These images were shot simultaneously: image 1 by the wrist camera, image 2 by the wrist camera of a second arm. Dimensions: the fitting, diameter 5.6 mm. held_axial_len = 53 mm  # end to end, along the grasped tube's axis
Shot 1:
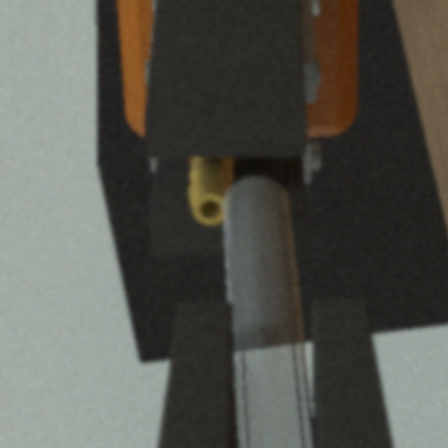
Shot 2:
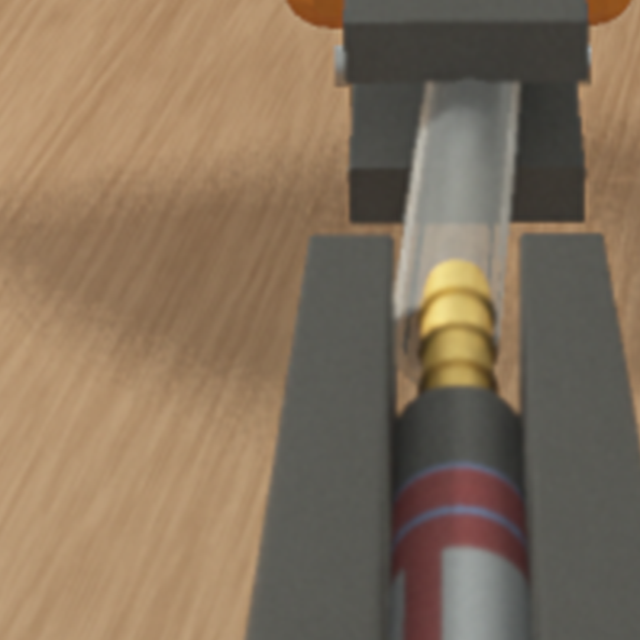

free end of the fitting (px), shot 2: (456,285)
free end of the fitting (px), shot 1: (210,209)
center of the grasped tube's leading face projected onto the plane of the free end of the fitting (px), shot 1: (255,201)
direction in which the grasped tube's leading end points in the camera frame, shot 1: [-0.07, -0.61, 0.79]
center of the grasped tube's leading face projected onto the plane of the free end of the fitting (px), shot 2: (443,350)
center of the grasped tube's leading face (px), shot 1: (255,203)
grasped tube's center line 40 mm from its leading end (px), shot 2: (471,97)
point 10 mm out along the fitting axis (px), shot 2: (456,211)
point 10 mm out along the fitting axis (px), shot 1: (208,250)
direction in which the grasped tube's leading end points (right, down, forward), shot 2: [-0.04, 0.53, -0.85]
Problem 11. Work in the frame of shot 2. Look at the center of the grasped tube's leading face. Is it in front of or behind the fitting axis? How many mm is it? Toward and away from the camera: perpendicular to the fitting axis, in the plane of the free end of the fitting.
behind, 5.8 mm
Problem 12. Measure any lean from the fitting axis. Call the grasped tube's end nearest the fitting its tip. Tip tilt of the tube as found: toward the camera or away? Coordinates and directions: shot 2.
As found, the tip is tilted 2° toward the camera.
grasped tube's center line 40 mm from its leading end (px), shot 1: (273,407)
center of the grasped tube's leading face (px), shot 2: (443,347)
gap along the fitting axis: 0.4 mm
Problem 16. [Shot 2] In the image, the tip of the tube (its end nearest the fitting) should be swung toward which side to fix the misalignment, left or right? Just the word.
right
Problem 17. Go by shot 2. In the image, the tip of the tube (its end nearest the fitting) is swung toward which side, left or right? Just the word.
left
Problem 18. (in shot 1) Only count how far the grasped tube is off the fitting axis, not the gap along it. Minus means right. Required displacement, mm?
5.7 mm
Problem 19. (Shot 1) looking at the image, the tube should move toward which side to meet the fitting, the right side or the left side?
the left side
